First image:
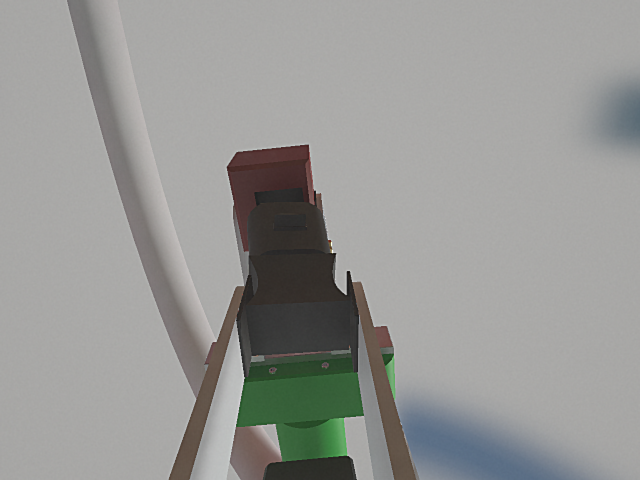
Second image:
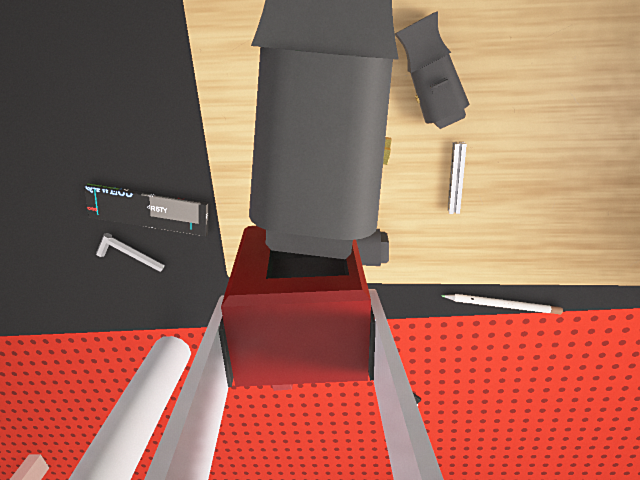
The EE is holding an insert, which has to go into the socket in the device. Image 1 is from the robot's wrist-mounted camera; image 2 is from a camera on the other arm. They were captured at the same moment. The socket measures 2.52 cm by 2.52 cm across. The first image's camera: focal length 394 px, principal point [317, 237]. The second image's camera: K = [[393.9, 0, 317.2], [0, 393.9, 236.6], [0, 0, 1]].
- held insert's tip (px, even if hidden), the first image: [284, 222]
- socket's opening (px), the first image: [281, 212]
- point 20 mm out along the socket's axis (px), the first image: [279, 227]
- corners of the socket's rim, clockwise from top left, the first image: [254, 192], [302, 187], [307, 231], [261, 235]
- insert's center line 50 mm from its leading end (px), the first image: [292, 272]
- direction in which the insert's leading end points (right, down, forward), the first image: [-0.13, -0.43, 0.89]
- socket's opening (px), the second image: [307, 255]
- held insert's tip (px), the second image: [312, 237]
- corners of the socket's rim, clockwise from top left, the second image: [271, 239], [342, 236], [349, 275], [265, 278]
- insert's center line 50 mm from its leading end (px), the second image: [326, 64]
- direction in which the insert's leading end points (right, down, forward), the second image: [-0.08, 0.88, 0.47]
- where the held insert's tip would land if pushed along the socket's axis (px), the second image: [313, 259]
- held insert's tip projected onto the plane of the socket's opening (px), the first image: [285, 216]
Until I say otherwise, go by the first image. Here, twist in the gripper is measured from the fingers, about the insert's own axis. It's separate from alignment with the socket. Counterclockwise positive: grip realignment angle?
+4°
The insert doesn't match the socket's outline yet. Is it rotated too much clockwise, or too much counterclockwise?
It's rotated too much clockwise.
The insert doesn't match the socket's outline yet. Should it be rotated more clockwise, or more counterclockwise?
It should be rotated more counterclockwise.
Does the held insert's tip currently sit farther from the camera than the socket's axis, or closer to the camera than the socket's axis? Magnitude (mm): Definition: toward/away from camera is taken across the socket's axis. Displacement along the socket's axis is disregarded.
farther, 2.2 mm
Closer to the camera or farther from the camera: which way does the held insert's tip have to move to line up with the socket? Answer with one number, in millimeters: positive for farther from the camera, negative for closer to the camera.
-2.2
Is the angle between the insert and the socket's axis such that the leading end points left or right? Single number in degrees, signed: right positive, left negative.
-6
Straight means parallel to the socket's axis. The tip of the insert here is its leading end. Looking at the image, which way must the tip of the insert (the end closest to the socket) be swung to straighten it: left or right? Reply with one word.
right
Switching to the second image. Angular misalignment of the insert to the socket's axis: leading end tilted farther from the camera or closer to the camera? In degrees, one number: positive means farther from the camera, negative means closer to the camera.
1
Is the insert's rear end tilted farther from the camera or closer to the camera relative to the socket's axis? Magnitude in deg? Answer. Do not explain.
closer, 1 degree
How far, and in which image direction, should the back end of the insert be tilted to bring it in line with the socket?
6° to the left
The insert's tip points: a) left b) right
a
